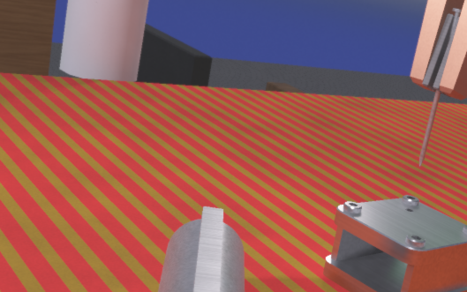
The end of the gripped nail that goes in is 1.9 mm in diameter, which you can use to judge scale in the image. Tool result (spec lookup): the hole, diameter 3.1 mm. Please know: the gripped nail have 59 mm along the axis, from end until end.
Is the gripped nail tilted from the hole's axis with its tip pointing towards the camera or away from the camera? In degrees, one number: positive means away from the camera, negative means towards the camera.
-1
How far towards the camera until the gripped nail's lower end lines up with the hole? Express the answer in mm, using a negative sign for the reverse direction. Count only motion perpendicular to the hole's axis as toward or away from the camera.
0.2
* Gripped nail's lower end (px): (419, 166)
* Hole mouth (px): (409, 210)
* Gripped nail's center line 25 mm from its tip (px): (435, 101)
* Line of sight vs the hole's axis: 73°
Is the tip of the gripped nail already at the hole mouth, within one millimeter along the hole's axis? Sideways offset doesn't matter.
No
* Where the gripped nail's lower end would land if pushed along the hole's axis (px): (409, 210)
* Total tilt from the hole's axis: 1°
